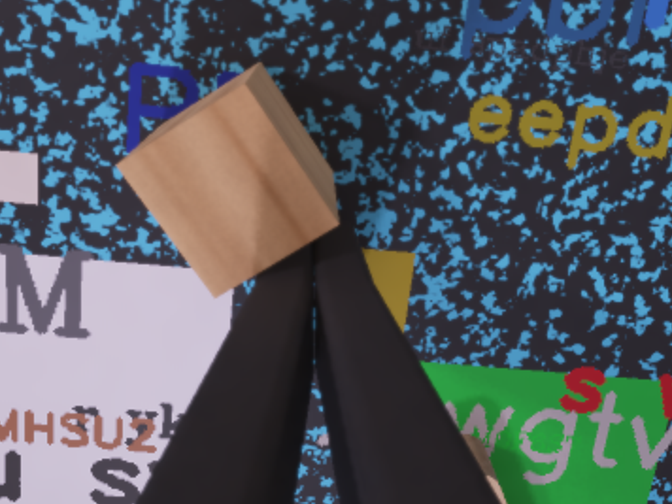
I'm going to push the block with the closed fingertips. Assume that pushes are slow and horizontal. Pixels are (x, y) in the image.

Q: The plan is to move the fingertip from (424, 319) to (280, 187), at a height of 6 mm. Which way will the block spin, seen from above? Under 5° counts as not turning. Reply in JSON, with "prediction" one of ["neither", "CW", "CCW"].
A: {"prediction": "neither"}
